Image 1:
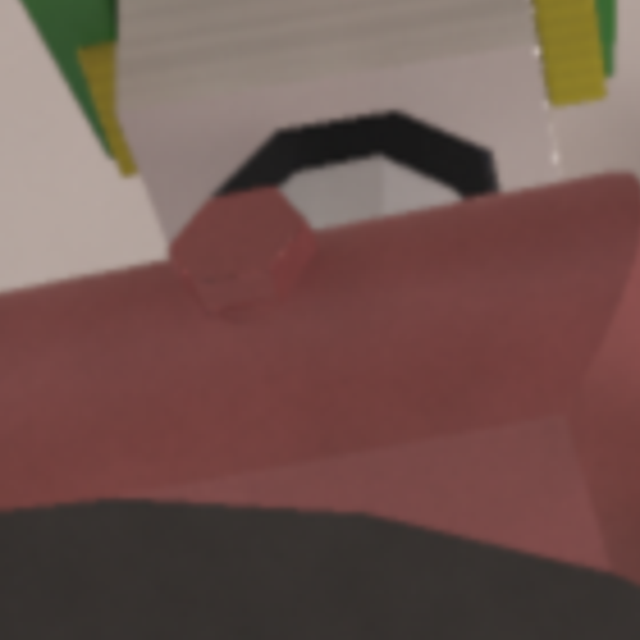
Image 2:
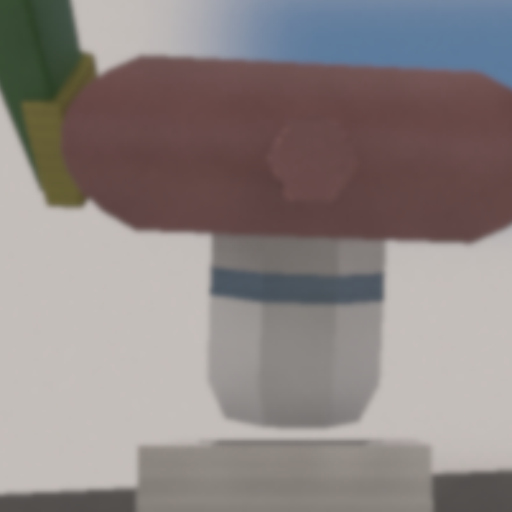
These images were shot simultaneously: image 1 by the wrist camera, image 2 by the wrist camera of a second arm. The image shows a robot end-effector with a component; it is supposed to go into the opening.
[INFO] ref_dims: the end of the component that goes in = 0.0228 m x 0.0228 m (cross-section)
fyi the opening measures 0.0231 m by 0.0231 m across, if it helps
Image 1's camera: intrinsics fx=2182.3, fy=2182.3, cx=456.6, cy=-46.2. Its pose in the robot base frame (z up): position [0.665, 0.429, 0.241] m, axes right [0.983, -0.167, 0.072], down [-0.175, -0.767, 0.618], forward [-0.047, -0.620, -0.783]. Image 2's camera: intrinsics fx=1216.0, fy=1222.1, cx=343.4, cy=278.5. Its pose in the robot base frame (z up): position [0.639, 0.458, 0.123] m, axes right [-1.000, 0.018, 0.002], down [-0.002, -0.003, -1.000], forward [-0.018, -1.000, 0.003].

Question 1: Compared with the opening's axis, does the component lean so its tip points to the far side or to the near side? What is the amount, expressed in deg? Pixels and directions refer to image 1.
far side, 11 deg

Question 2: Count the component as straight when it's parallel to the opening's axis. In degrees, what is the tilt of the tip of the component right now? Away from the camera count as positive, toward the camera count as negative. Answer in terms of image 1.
+11°

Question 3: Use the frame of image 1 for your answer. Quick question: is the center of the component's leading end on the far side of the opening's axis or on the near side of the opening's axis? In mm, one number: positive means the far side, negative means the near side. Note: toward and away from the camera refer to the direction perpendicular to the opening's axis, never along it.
0.0

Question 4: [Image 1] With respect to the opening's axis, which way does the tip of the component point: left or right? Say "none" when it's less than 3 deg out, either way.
right

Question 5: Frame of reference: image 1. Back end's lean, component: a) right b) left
b
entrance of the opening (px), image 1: [361, 209]
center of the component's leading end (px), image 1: [364, 242]
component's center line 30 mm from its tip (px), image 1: [358, 502]
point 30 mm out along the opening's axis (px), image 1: [383, 504]
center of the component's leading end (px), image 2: [291, 414]
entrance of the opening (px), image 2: [291, 442]
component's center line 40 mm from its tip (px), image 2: [302, 117]
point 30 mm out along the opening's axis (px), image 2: [292, 222]
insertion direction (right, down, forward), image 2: [0.00, 0.99, -0.11]
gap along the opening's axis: 3.7 mm
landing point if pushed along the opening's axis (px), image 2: [290, 442]
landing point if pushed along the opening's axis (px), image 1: [361, 209]
